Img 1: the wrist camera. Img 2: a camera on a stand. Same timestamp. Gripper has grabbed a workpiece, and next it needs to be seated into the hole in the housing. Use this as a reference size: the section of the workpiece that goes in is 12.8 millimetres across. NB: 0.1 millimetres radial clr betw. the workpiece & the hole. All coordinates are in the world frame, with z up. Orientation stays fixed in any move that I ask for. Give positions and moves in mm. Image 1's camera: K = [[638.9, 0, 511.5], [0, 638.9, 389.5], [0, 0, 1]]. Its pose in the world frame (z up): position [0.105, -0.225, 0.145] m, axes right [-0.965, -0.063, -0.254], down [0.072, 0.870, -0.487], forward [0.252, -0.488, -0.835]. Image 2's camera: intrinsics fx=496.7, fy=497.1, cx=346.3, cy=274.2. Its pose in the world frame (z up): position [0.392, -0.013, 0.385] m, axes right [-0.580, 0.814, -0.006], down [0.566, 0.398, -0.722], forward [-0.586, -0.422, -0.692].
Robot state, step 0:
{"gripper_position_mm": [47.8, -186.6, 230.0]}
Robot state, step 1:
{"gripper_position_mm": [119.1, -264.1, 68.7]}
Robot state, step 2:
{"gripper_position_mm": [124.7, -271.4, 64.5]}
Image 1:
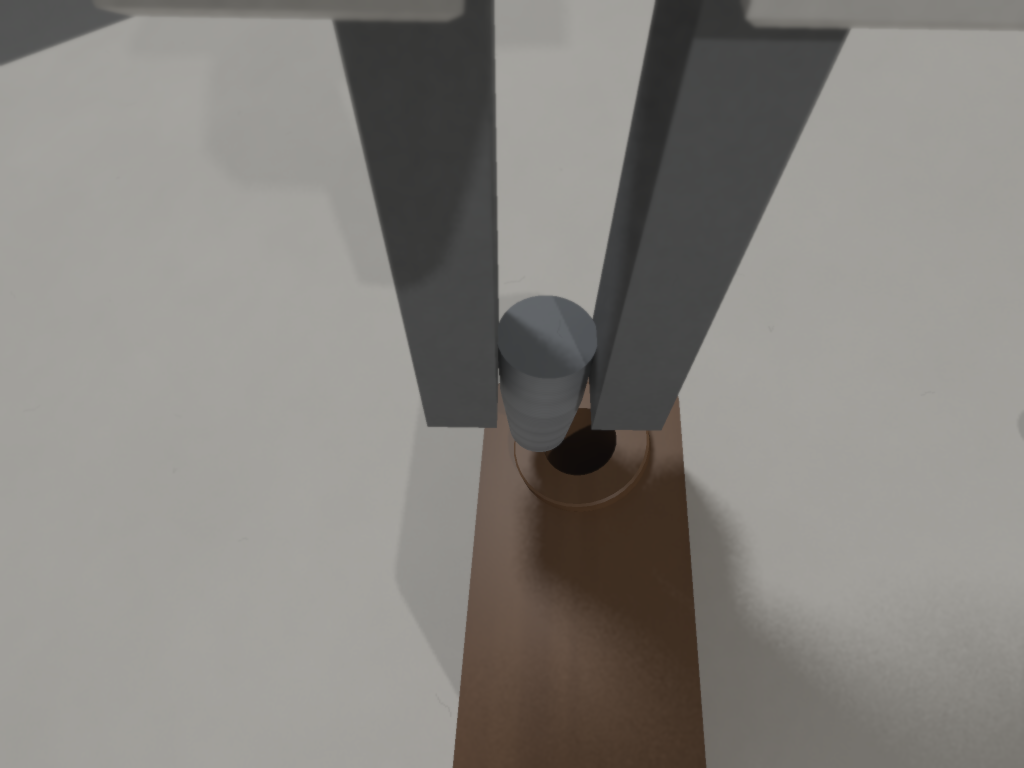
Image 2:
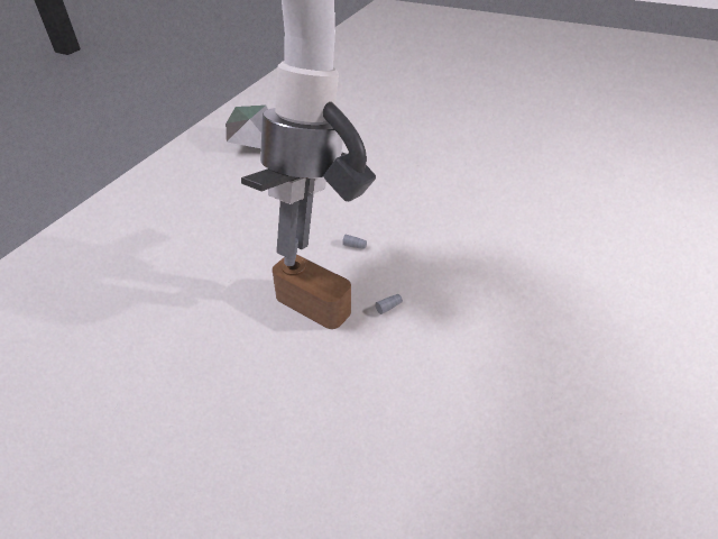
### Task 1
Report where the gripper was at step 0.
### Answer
[47.8, -186.6, 230.0]

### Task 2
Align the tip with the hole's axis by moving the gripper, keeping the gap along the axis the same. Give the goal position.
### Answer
[118.9, -271.5, 64.5]

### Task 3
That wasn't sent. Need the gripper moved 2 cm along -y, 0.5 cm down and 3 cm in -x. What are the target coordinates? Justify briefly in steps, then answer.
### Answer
Now at [124.7, -271.4, 64.5]
Move by [-30.0, -20.0, -5.0]
x: 124.7 - 30.0 = 94.7
y: -271.4 - 20.0 = -291.4
z: 64.5 - 5.0 = 59.5
Answer: [94.7, -291.4, 59.5]
